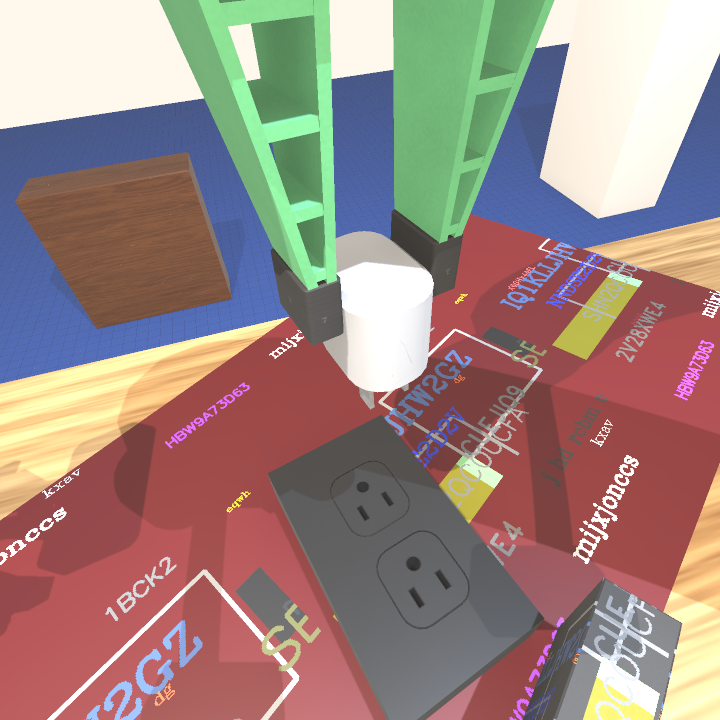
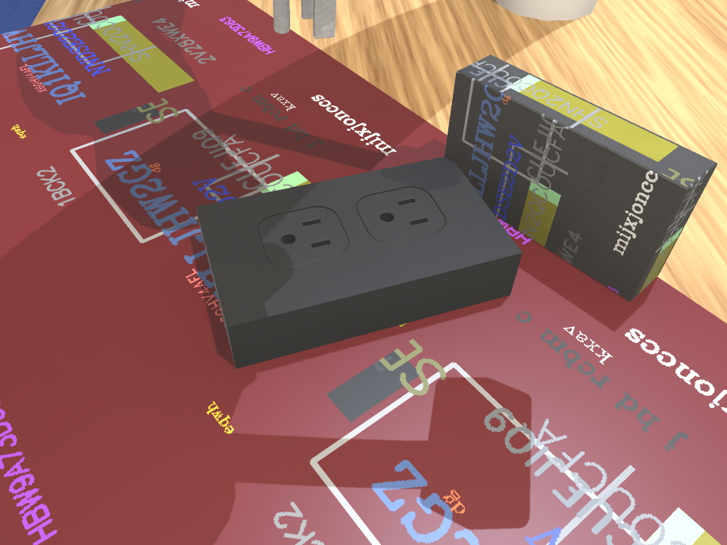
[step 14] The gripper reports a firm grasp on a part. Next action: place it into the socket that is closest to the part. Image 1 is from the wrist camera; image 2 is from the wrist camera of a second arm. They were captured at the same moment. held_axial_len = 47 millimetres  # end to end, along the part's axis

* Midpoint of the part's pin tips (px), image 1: (375, 382)
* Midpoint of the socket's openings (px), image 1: (369, 496)
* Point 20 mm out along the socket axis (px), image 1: (367, 473)
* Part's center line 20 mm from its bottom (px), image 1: (373, 339)
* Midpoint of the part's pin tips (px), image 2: (301, 29)
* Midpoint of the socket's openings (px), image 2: (302, 235)
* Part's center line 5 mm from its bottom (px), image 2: (301, 12)
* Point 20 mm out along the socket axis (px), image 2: (300, 194)
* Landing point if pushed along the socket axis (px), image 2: (311, 225)
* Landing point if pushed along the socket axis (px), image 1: (382, 499)
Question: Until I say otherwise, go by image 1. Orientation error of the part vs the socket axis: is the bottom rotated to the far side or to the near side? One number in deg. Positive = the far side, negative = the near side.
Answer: 3
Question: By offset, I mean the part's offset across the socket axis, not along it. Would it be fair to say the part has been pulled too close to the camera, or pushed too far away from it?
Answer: pulled
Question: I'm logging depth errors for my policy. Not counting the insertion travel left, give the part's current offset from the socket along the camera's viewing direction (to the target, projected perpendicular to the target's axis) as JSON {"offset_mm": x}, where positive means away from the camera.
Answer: {"offset_mm": -2.2}
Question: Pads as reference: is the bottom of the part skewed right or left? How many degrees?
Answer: 3° right
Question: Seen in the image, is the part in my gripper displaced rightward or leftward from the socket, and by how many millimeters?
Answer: Rightward, 5.9 mm
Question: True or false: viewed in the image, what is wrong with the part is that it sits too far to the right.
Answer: True
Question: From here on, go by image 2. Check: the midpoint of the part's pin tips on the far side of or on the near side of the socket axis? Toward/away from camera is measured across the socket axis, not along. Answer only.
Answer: Far side
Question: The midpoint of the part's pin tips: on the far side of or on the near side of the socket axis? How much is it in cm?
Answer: 0.51 cm to the far side
